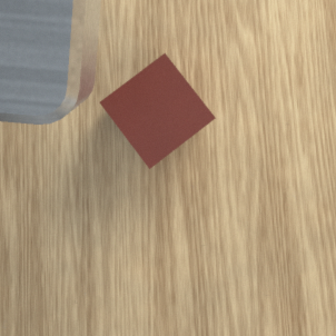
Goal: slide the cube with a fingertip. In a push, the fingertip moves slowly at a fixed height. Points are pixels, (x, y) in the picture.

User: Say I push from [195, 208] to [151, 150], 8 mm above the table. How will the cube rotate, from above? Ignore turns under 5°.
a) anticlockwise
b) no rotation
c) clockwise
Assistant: c
